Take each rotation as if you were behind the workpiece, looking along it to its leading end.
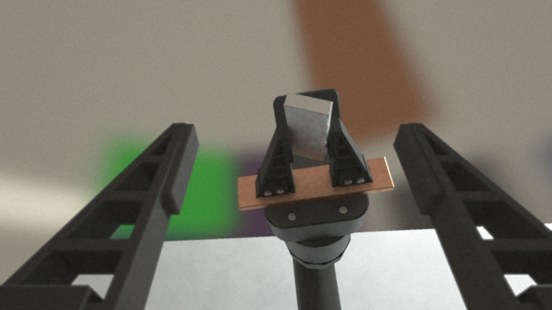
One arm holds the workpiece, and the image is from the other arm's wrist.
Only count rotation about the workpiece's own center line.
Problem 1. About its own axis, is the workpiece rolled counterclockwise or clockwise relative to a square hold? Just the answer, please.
Counterclockwise
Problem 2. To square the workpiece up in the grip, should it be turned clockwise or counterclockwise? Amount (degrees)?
Clockwise, 24°
